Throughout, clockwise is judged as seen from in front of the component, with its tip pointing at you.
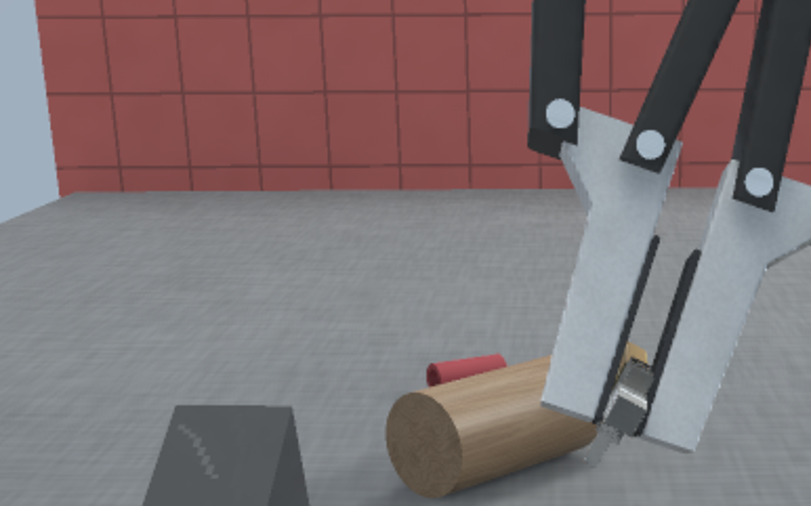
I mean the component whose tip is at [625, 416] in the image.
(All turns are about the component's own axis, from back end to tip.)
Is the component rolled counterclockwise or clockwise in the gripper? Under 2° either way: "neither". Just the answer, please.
clockwise
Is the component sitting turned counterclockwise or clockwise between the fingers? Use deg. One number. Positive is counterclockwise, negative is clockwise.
-10.0
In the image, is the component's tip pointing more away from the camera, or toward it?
toward
